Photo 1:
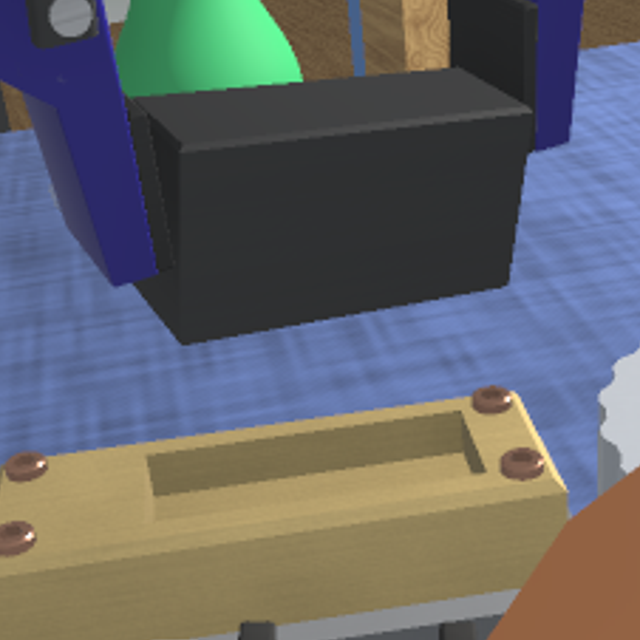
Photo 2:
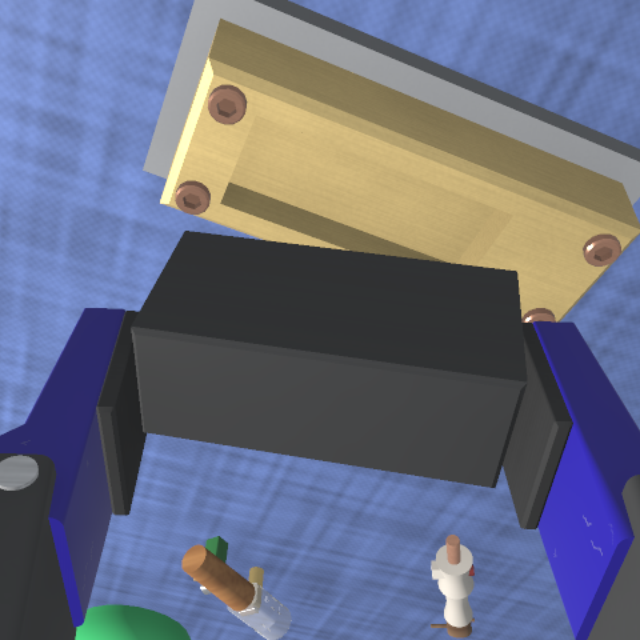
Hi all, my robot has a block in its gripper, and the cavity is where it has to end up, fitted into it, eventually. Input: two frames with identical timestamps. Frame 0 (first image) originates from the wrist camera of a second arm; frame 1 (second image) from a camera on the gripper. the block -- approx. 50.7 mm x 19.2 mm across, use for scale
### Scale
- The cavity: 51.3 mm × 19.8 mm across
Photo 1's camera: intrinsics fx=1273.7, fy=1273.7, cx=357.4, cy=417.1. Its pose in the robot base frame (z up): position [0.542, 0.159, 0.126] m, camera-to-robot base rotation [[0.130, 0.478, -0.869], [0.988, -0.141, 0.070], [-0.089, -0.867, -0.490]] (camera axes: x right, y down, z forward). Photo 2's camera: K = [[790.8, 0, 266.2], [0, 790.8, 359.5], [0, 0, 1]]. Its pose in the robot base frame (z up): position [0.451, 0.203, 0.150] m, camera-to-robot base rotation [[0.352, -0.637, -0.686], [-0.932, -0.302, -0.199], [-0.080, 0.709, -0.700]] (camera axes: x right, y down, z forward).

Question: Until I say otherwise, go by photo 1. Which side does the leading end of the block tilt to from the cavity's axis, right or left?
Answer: Left

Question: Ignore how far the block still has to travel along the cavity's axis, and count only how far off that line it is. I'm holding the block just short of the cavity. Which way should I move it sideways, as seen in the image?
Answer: Left.

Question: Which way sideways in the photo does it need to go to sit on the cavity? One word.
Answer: left

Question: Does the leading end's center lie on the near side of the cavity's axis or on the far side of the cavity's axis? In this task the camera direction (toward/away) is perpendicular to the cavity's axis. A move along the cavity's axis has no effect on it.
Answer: Near side

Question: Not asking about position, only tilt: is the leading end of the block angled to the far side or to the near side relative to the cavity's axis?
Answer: Far side

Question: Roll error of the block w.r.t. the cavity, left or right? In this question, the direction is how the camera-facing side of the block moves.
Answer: Right

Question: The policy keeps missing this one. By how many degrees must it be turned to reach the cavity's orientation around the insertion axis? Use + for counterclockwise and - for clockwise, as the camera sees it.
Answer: -20°
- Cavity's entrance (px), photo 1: (310, 463)
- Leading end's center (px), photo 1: (323, 288)
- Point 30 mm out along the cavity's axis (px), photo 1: (288, 285)
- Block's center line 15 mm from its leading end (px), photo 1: (329, 189)
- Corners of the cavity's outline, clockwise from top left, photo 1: (145, 455), (460, 410), (487, 472), (143, 523)
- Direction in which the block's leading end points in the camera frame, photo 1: [-0.07, 0.84, 0.53]
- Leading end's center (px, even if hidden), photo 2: (341, 299)
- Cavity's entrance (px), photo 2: (365, 209)
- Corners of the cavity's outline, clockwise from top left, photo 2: (255, 115), (513, 215), (458, 289), (220, 203)
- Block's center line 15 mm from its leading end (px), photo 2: (329, 356)
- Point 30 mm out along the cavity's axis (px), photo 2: (366, 316)
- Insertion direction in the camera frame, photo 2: [0.08, -0.71, 0.70]
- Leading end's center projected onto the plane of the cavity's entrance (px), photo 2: (343, 196)
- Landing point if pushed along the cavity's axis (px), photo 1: (342, 462)

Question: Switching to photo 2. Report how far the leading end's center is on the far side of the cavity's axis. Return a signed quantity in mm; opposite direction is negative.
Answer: -3.0

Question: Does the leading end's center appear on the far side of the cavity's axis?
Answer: No
